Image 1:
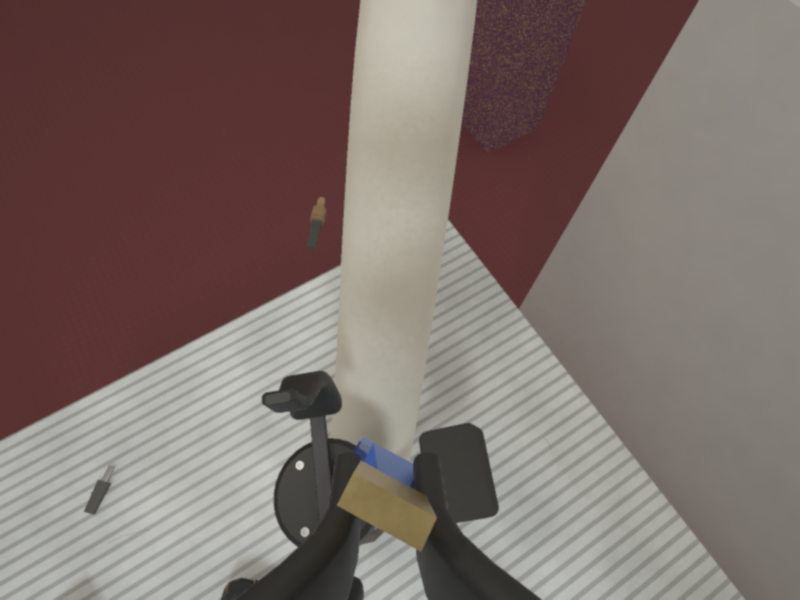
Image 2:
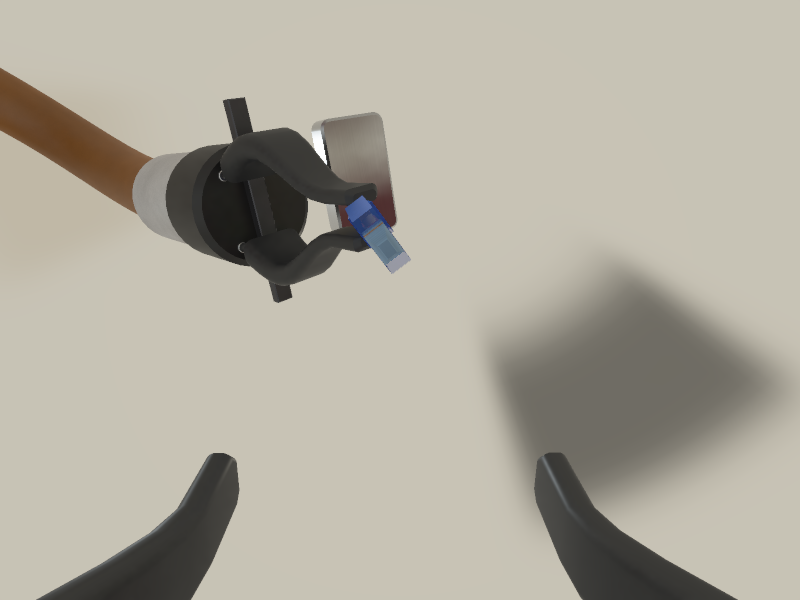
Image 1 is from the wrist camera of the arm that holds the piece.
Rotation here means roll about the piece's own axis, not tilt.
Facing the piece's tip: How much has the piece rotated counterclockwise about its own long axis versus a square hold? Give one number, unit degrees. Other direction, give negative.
+27
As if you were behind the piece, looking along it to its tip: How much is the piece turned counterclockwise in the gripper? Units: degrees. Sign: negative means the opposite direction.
-27
